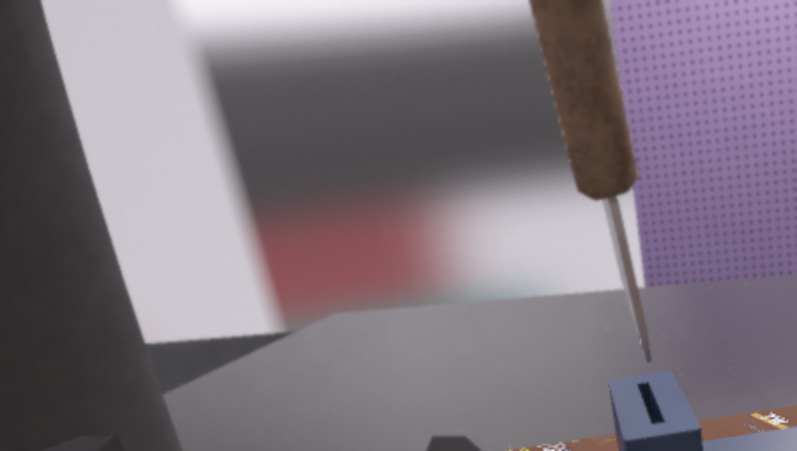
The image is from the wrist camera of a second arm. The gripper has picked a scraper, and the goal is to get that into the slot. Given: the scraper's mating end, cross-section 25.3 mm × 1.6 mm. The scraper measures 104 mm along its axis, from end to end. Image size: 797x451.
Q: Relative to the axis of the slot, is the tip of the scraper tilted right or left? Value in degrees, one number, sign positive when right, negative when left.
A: 5.1
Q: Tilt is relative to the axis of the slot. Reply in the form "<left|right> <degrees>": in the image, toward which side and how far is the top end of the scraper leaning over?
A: left 5.1
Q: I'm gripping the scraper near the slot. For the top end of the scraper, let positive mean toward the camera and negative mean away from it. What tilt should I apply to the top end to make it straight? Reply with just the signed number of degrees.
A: -13.9
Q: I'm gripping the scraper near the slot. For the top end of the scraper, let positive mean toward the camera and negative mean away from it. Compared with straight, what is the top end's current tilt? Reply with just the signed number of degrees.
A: 13.9
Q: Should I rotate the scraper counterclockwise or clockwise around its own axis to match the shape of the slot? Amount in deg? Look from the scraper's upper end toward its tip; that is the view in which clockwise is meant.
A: 0.0°
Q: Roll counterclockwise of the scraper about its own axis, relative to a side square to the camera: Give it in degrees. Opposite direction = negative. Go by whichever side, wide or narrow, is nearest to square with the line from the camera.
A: 2.7
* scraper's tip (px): [641, 337]
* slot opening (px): [650, 401]
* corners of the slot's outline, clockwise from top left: [636, 383], [648, 382], [665, 422], [651, 424]
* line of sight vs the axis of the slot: 70.4°
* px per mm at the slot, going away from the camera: 1.6
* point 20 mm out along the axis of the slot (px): [638, 309]
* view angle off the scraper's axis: 61.4°
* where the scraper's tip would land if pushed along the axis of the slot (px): [649, 402]
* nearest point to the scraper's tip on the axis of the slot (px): [642, 337]
